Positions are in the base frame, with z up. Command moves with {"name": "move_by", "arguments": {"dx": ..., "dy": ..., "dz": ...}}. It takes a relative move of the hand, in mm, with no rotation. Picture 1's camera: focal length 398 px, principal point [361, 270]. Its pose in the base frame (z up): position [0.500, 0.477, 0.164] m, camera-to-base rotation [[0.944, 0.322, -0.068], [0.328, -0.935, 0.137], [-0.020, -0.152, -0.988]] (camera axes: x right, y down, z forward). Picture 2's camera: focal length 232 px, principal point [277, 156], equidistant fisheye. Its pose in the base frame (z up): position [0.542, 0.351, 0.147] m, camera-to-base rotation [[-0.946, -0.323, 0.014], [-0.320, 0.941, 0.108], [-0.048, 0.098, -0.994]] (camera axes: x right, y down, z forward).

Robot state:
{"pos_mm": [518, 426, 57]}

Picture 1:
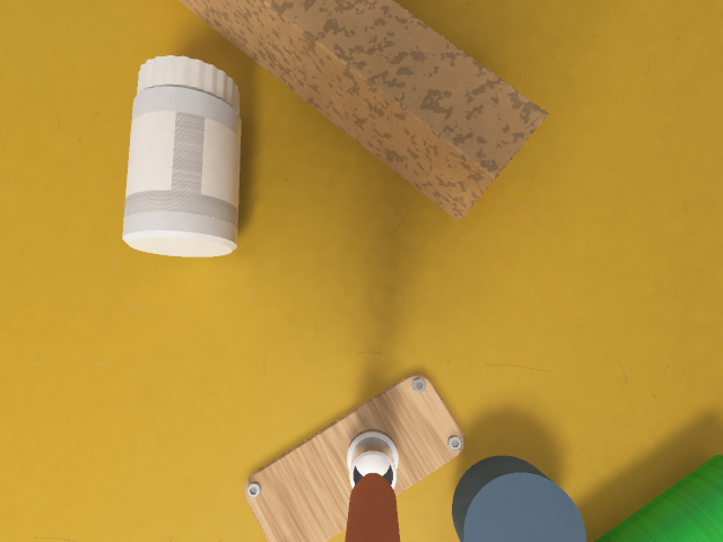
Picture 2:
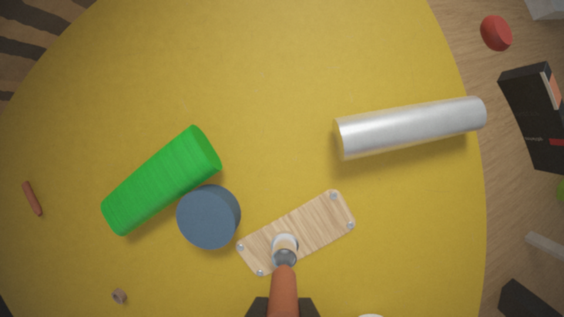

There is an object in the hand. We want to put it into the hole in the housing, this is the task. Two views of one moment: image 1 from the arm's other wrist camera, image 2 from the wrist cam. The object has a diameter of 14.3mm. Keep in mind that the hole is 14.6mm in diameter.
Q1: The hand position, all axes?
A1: [518, 426, 57]
